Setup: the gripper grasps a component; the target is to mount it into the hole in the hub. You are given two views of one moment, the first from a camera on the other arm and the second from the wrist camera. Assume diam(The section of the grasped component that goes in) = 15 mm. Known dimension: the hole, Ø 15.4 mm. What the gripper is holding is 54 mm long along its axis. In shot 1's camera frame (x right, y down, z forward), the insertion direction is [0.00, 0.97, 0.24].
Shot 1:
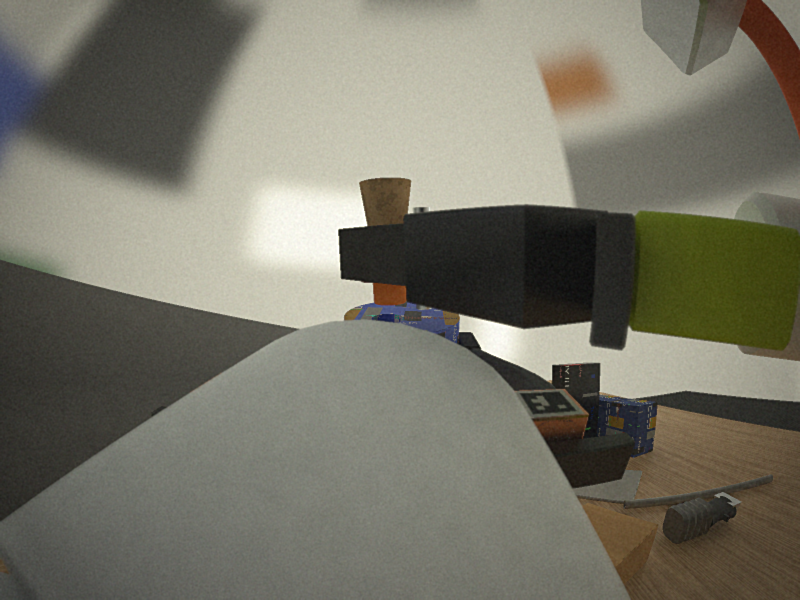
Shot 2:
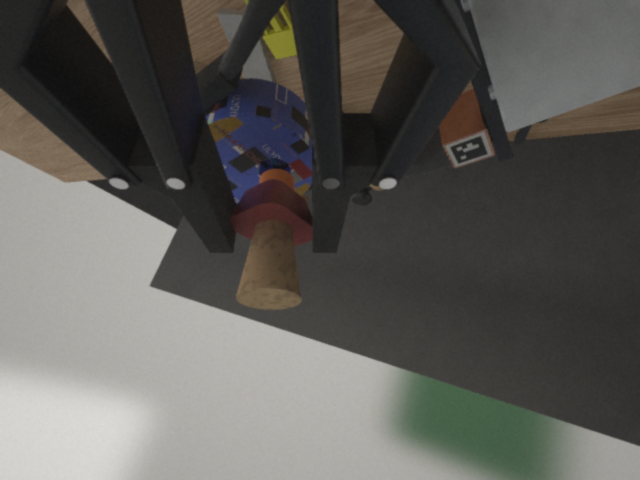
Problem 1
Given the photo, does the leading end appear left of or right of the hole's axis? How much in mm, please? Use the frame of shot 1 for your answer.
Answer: right, 1 mm

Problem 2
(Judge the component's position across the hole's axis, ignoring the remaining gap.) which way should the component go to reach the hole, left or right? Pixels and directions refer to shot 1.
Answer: left

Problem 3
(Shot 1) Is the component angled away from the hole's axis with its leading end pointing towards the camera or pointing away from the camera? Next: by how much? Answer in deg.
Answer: towards, 2°

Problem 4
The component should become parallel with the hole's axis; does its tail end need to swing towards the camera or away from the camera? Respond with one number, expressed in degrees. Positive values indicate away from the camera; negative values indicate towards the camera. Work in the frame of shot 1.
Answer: -2

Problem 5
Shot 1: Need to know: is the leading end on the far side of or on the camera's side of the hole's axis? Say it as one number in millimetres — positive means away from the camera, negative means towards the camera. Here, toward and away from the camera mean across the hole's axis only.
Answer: -4

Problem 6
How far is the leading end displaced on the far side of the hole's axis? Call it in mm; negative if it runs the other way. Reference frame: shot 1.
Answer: -4

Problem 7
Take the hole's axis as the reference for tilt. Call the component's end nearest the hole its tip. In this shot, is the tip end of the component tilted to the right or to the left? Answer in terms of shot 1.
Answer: It's tilted to the right.
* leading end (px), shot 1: [390, 302]
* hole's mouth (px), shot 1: [387, 318]
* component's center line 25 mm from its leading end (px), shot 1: [387, 246]
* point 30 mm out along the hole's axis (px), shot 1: [387, 254]
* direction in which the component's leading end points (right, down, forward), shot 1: [0.04, 0.98, 0.21]
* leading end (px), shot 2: [277, 179]
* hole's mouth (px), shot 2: [274, 170]
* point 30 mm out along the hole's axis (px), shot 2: [269, 224]
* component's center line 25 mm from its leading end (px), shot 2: [273, 229]
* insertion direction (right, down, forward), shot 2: [0.00, -0.84, 0.55]
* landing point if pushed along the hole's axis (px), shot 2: [278, 164]
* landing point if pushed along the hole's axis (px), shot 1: [390, 321]

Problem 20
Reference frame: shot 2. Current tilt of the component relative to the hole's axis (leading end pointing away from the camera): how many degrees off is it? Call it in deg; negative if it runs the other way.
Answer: -3

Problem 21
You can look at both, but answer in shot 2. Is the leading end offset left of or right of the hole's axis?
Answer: right

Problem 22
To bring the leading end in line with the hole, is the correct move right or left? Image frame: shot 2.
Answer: left

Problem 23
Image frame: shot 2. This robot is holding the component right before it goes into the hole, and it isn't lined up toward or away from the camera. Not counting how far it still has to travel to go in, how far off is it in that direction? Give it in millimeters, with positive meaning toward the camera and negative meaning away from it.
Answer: +4 mm

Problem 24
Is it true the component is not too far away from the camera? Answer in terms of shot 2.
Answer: Yes
